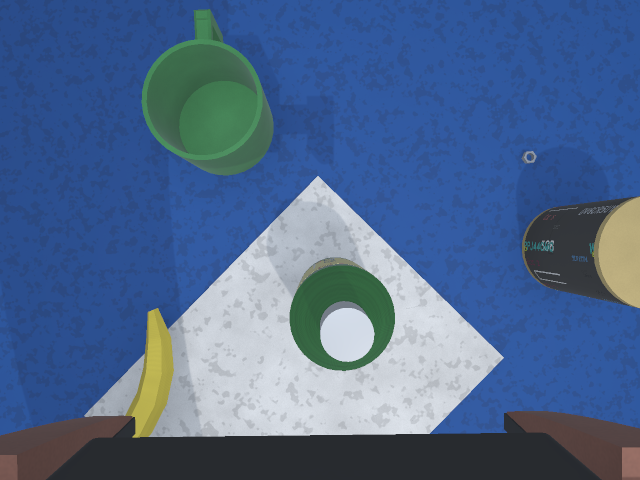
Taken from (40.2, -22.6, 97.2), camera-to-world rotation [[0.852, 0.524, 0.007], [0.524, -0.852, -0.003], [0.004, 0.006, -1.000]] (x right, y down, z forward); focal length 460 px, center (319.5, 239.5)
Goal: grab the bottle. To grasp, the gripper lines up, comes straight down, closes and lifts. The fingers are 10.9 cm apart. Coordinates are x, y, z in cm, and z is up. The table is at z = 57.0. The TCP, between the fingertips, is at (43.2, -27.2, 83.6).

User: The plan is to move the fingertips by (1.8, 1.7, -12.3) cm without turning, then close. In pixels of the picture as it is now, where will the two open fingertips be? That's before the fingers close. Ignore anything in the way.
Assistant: (265, 326) and (458, 324)

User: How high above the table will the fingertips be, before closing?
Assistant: 14.2 cm

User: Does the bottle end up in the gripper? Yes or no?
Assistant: Yes

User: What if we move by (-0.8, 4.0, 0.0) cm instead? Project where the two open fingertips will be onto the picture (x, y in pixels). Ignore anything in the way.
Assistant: (182, 294) and (550, 290)

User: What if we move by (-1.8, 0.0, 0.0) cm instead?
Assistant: (83, 393) and (452, 389)

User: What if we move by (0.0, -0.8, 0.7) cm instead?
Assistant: (111, 458) and (499, 453)

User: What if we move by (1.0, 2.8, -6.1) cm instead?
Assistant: (245, 322) and (499, 320)

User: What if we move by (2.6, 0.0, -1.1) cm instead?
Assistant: (218, 454) and (559, 450)

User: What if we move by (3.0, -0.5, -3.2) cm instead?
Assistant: (232, 442) and (530, 439)

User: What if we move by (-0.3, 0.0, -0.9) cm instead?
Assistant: (137, 408) and (483, 404)
